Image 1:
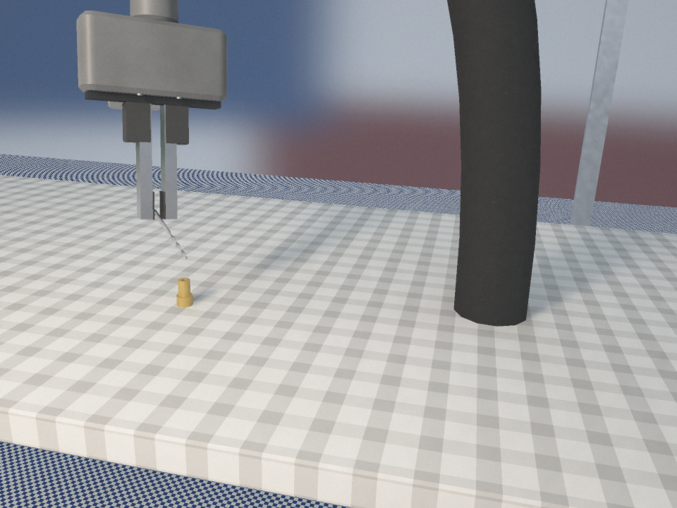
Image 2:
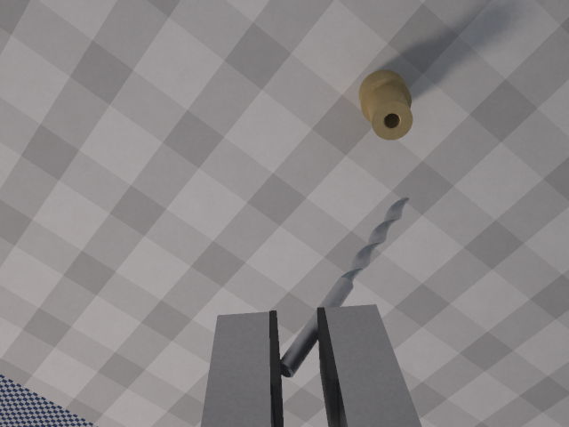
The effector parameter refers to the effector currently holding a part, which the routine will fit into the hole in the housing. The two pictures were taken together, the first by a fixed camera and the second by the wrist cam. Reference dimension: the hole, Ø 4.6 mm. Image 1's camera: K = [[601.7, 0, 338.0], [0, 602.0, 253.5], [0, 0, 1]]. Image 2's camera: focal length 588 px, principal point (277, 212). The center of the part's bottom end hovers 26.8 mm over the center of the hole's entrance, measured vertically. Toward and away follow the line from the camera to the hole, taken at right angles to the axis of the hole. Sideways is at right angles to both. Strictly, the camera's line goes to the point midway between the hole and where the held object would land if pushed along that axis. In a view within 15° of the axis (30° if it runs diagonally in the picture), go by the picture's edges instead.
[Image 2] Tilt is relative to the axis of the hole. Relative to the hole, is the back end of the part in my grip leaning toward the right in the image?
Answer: No
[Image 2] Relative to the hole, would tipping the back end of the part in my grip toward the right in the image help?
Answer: Yes
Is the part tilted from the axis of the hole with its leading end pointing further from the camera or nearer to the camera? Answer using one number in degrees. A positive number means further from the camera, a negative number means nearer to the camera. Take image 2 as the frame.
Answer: 0
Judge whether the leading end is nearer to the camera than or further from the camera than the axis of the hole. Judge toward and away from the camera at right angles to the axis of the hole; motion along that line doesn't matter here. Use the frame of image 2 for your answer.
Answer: further
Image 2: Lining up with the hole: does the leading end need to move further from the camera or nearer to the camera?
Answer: nearer
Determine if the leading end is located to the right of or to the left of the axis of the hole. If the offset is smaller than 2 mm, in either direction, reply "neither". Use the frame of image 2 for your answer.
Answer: left
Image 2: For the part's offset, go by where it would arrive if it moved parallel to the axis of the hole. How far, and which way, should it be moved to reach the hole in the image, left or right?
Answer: 3.6 mm right
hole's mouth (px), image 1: (183, 279)
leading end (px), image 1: (186, 258)
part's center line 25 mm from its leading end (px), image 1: (173, 239)
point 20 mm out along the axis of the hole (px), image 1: (182, 261)
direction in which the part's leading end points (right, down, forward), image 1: [0.32, 0.71, 0.63]
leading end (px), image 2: (403, 200)
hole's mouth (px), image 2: (392, 121)
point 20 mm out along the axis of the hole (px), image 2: (401, 147)
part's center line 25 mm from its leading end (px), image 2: (363, 258)
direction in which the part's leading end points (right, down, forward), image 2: [0.52, -0.57, 0.64]
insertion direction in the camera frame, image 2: [0.05, -0.49, 0.87]
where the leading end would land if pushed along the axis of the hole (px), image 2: (391, 160)
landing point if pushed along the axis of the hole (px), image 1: (187, 283)
